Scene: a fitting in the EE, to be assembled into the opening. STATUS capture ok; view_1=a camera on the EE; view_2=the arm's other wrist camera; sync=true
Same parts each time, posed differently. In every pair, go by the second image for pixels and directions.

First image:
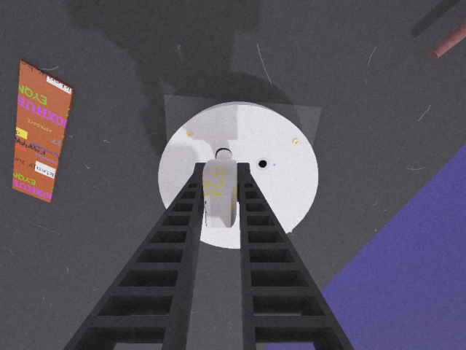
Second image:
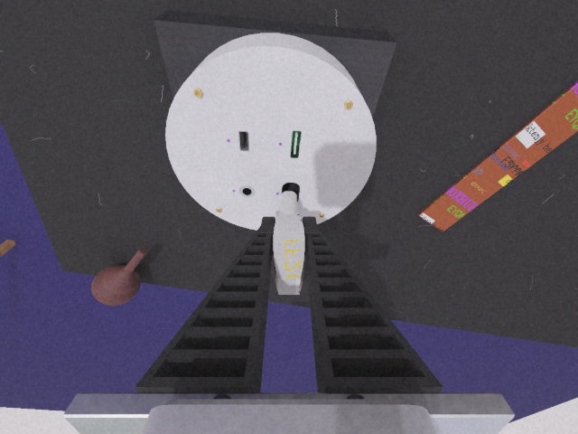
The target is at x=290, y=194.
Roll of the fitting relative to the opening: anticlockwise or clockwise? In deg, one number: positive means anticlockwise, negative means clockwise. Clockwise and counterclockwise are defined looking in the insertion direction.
4
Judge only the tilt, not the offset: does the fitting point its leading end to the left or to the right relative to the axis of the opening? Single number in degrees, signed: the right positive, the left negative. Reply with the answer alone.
0
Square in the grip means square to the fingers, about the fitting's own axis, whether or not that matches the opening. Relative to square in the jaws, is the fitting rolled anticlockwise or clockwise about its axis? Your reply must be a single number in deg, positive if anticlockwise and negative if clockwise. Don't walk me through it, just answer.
0
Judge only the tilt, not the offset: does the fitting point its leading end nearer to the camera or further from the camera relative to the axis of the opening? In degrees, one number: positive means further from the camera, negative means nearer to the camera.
0
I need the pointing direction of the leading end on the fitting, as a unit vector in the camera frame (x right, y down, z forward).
[0.00, -0.72, 0.69]
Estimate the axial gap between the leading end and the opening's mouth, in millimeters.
5.7

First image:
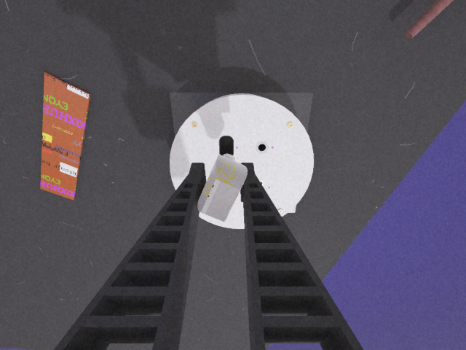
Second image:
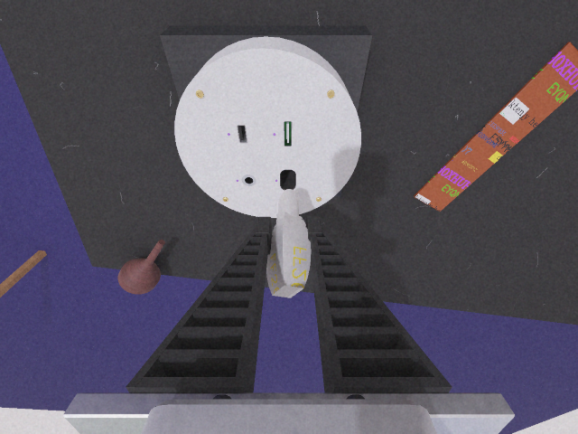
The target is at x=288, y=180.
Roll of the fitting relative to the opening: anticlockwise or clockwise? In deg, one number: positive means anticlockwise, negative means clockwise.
-24
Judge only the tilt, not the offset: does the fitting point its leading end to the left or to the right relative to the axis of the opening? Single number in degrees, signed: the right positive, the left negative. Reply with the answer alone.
0
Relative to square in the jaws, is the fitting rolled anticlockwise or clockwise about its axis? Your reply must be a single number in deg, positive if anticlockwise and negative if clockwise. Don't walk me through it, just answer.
-24
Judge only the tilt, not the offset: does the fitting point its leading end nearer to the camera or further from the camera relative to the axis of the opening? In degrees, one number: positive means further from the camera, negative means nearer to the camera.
-8
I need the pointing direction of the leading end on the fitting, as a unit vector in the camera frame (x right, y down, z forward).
[0.00, -0.81, 0.59]
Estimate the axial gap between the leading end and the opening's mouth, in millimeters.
28.5

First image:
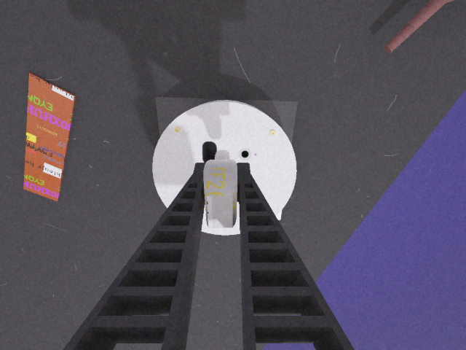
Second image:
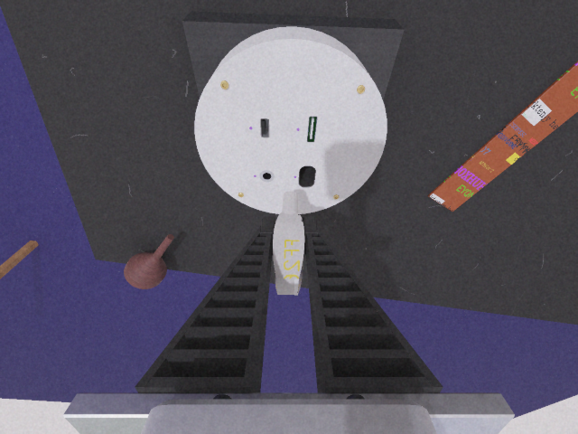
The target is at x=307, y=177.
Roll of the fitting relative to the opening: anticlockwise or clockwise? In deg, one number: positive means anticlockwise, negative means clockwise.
2
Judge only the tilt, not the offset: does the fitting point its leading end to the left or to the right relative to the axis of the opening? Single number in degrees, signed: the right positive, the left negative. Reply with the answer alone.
2
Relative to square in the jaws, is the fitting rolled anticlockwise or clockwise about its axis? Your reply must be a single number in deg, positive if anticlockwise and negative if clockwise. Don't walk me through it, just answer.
0
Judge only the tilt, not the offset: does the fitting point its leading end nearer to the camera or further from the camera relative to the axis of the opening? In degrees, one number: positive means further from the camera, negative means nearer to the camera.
1
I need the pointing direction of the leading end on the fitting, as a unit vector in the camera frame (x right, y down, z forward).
[0.03, -0.72, 0.69]
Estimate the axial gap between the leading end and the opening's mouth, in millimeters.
26.2

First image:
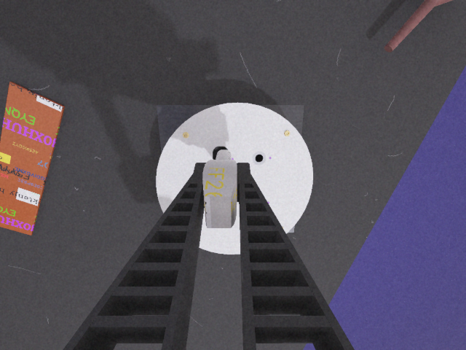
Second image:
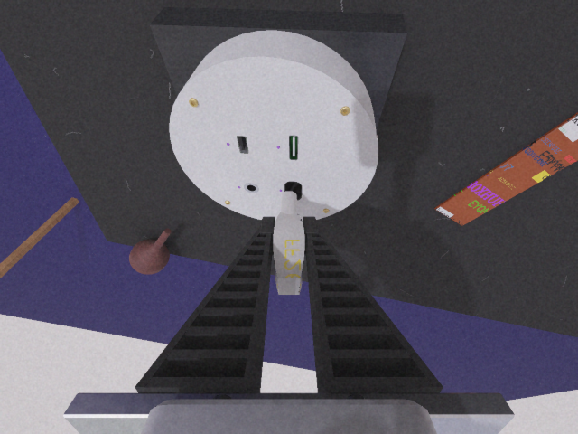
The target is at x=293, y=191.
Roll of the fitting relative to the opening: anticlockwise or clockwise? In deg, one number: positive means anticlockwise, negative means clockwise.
0
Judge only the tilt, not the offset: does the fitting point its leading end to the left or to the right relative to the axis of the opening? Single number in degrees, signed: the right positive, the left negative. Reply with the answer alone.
-6
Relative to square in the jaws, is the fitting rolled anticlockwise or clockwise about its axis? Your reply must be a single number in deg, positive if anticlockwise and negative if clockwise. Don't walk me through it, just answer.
0
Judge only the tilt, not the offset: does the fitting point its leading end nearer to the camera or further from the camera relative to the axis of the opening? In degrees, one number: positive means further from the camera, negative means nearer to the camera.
10
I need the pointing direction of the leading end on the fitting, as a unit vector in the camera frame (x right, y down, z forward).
[0.00, -0.72, 0.70]
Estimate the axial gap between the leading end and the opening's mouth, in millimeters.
9.4
